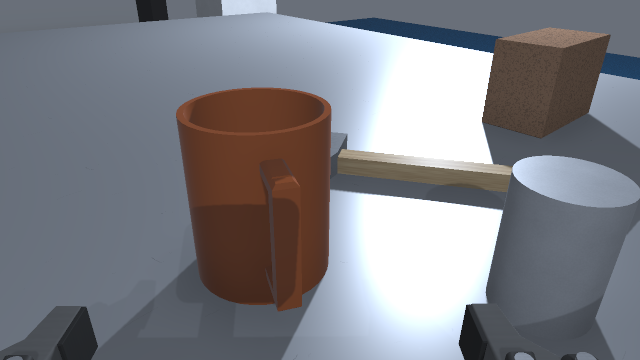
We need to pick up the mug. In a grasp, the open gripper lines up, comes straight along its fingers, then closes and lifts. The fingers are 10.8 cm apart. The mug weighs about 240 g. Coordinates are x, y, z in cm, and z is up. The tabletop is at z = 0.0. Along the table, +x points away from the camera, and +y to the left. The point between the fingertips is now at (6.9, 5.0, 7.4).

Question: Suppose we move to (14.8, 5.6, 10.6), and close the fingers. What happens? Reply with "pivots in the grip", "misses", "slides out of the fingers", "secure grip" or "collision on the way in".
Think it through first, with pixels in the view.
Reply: Open fingertips: (147, 127) and (407, 127)
Their height above the table: 10.6 cm
Way in: clear.
Between the pads: nothing. They close 1.1 cm short of it.
Answer: misses

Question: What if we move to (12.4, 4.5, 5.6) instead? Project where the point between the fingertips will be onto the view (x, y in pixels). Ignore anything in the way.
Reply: (303, 261)

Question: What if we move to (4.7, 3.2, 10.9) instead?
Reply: (346, 282)

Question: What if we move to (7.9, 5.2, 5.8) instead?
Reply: (277, 340)
